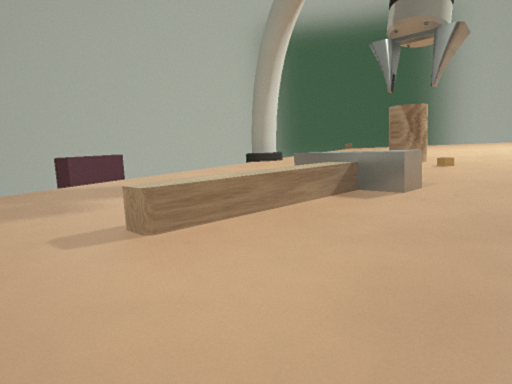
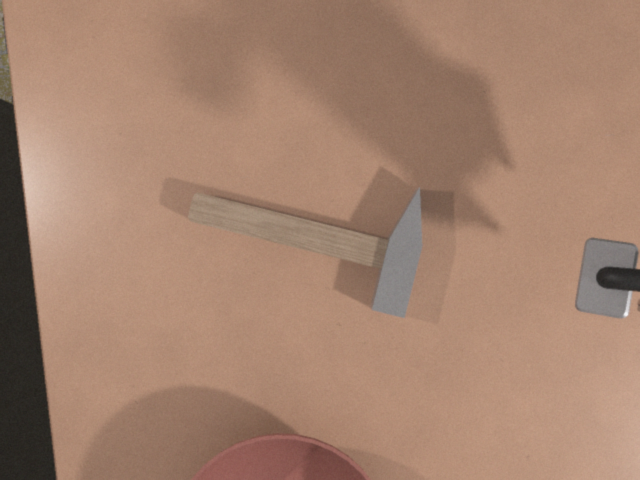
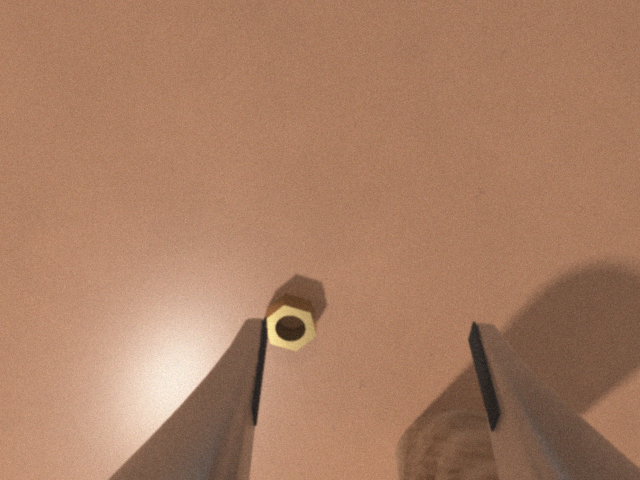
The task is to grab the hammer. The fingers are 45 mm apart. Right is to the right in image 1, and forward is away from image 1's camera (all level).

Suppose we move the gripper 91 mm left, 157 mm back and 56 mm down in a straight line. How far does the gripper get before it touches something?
All the way
